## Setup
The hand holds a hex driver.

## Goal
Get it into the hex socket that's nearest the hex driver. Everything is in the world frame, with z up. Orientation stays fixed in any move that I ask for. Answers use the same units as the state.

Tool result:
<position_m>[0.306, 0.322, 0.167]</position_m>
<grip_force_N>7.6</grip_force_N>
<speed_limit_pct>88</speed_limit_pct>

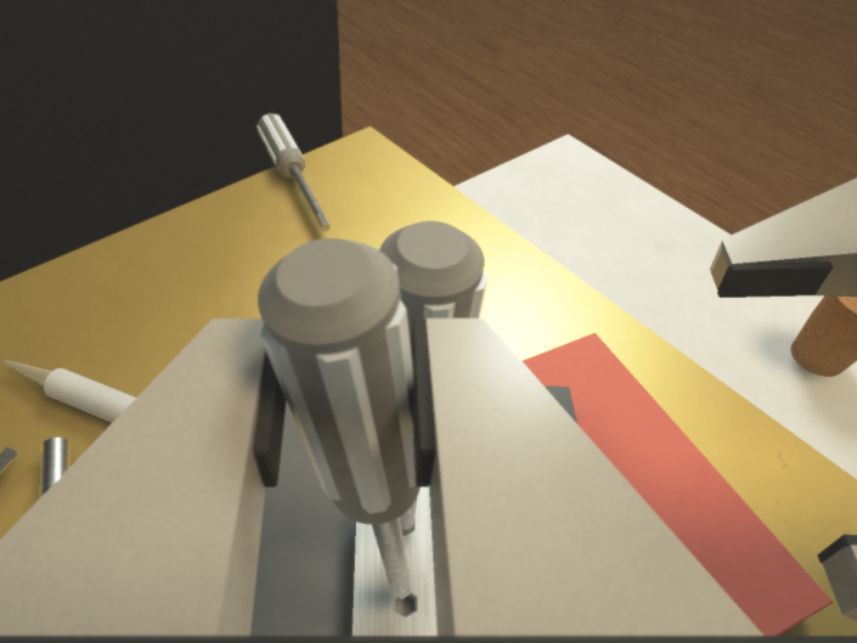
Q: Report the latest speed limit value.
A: 88%
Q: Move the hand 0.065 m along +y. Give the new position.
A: [0.306, 0.387, 0.167]
